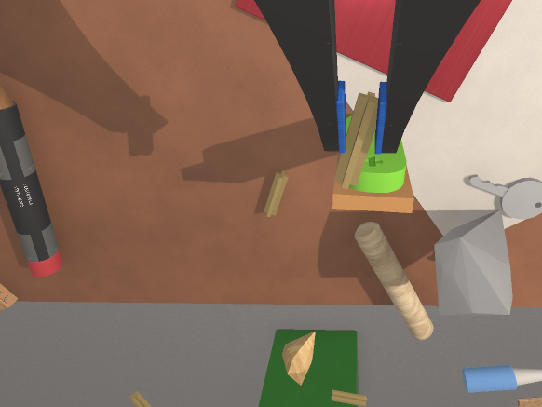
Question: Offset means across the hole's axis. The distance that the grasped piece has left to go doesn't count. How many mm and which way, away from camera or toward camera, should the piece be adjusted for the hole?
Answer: 29 mm away from the camera.
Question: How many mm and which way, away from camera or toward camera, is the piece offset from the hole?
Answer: 29 mm toward the camera.
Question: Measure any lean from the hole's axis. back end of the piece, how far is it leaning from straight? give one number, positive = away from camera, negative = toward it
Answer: -3°
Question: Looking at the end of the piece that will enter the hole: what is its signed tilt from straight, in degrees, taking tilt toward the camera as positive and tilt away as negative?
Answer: -3°
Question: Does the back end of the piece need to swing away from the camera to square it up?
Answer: Yes
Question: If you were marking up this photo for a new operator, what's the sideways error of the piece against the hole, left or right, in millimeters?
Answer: Left, 9 mm
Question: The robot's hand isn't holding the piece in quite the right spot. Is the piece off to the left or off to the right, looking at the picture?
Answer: It's off to the left.
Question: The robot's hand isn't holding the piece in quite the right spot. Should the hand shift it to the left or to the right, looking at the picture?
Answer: It should shift it to the right.
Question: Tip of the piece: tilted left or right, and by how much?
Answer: Left by 12°
